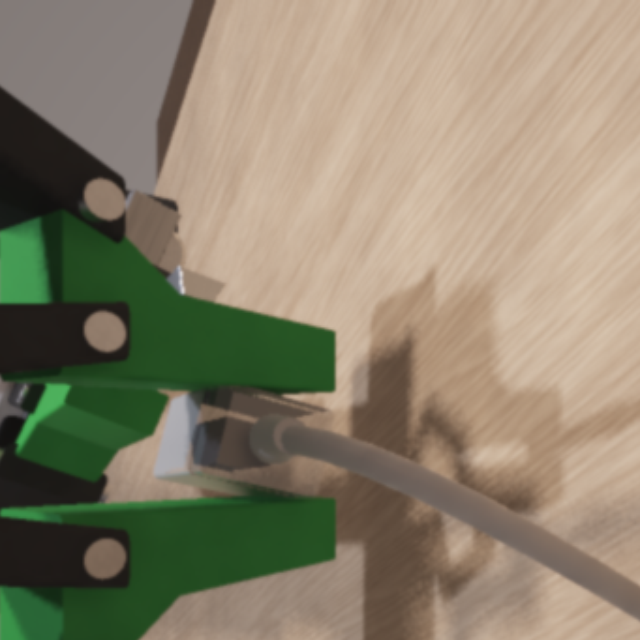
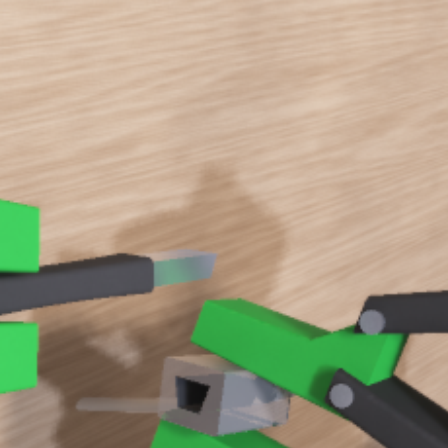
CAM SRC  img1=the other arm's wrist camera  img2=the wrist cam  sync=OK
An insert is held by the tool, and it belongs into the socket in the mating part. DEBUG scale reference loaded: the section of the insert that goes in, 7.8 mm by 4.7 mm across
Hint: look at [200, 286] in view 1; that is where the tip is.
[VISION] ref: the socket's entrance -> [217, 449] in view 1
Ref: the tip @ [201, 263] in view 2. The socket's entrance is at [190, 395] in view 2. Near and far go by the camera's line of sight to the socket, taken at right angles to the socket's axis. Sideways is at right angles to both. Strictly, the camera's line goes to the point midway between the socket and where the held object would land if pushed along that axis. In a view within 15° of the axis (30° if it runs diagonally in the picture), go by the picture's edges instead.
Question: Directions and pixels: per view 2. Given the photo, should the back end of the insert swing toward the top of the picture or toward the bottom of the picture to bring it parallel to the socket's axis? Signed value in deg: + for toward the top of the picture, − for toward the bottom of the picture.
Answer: 8
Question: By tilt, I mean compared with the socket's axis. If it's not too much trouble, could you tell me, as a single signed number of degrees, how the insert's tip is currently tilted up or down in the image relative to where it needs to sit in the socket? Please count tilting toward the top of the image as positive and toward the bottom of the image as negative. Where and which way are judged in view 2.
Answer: +8°
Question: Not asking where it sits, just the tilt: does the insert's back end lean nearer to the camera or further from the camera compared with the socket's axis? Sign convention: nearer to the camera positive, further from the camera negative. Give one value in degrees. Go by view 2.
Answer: -1
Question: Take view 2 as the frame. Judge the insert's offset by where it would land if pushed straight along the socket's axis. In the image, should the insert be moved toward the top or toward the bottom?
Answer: Bottom
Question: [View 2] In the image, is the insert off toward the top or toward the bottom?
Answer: Top
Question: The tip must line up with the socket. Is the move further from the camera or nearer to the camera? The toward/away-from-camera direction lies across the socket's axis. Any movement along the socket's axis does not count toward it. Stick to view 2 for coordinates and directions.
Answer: Further
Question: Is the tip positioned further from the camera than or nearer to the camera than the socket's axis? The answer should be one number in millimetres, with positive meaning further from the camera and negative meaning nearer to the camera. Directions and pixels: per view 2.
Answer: -11.4
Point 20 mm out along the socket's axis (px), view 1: [180, 456]
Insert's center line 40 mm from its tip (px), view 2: [16, 289]
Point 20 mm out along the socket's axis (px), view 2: [113, 404]
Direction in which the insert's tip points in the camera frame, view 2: [0.59, -0.12, 0.80]
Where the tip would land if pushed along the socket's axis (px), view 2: [231, 265]
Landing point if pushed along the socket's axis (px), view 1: [216, 276]
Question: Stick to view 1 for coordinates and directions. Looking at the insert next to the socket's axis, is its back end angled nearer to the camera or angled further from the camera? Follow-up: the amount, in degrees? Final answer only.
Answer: Nearer, 6 degrees
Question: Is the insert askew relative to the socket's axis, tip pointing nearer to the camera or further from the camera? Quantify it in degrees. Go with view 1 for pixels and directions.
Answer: Further, 6 degrees
